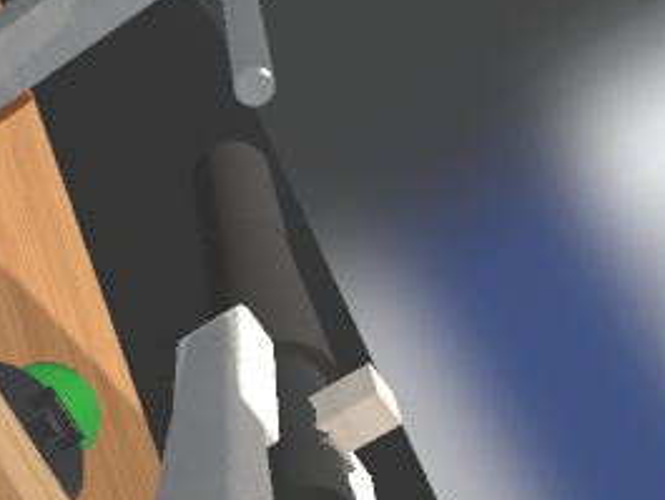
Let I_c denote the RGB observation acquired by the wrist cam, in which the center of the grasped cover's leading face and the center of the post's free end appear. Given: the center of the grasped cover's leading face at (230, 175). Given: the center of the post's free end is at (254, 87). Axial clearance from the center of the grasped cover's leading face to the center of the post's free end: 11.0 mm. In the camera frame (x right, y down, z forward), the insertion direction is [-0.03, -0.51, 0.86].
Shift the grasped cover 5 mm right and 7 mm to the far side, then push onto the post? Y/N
No. That move goes the wrong way. Swing the grasped cover's back end 3° left and 6° to the near side, pivoting on its leading end. Move the grasped cover 5 mm right and 7 mm to the near side. Then push it straight on.
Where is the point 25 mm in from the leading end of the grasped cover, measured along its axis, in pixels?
(251, 278)
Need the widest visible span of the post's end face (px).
35
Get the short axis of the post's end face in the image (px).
33
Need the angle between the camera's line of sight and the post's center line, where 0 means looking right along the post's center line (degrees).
19
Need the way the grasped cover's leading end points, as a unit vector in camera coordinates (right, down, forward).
[-0.09, -0.59, 0.80]
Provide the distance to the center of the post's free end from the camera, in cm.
18.6 cm
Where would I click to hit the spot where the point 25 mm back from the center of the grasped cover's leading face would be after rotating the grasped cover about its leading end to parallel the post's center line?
(239, 261)
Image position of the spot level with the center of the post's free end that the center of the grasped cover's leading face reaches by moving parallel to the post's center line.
(227, 144)
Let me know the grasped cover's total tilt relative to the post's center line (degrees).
6
